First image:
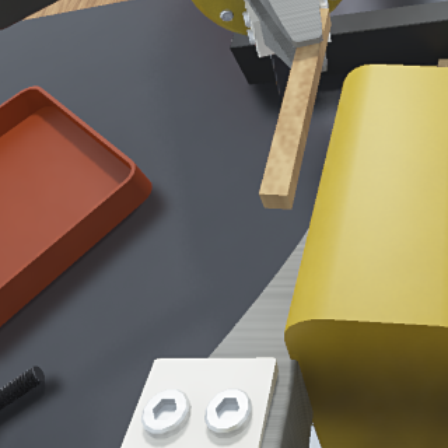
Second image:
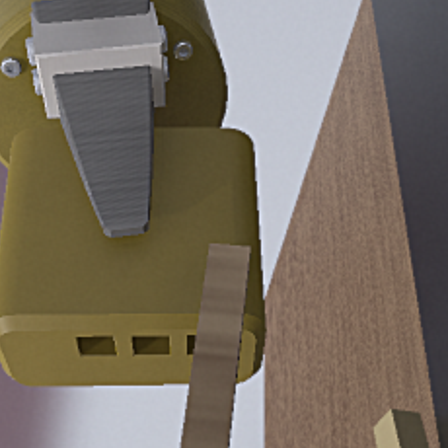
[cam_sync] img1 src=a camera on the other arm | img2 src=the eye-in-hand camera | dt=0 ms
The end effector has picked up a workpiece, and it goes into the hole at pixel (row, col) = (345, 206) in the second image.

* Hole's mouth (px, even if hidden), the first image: [392, 200]
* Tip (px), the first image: [275, 201]
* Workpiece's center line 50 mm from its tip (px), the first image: [308, 63]
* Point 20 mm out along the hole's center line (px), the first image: [399, 143]
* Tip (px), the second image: [229, 258]
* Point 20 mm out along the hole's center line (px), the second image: [208, 428]
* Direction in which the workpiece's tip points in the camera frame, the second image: [0.10, -0.86, 0.49]
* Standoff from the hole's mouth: 1 mm
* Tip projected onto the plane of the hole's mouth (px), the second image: [229, 254]
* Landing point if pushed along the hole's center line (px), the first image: [275, 203]

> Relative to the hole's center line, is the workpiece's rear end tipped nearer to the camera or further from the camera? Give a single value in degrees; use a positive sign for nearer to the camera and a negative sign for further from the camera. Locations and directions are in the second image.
0.9

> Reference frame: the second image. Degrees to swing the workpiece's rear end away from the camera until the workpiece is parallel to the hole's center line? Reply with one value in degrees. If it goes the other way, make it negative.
0.9

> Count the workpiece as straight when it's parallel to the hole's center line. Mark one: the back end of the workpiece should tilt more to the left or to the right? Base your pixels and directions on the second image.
right

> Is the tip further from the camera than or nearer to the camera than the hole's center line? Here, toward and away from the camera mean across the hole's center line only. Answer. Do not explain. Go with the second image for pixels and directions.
Nearer
